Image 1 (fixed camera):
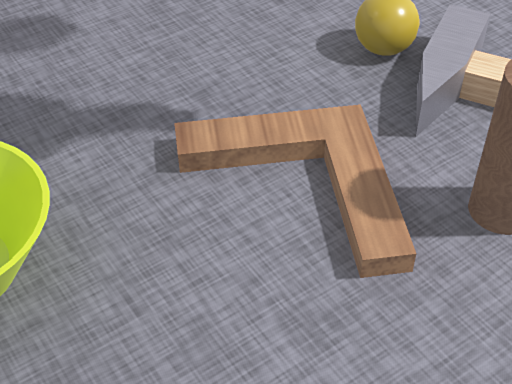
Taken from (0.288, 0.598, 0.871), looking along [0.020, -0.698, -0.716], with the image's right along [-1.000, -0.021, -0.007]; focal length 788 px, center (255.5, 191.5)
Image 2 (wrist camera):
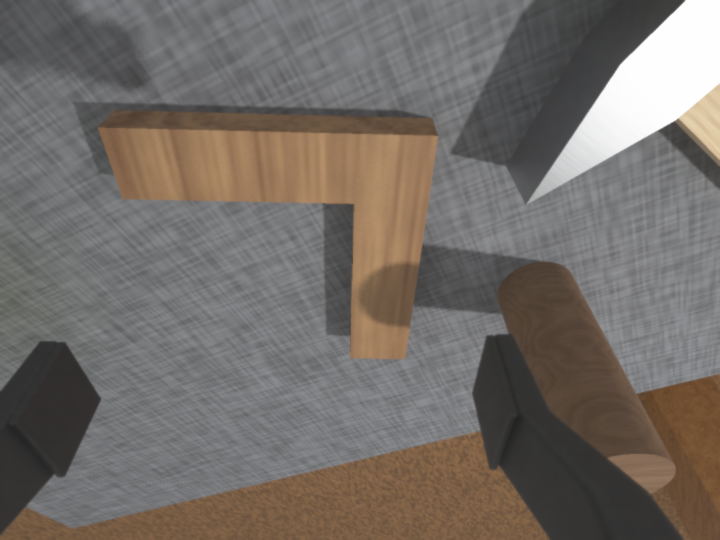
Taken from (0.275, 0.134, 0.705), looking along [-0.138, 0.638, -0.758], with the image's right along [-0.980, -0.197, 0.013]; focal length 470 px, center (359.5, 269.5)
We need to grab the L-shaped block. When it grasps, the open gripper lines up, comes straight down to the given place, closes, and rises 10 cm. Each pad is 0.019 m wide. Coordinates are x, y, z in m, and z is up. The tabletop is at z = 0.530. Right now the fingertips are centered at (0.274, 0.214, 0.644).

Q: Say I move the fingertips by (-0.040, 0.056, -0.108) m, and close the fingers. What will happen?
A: It's held firmly, and lifts cleanly.
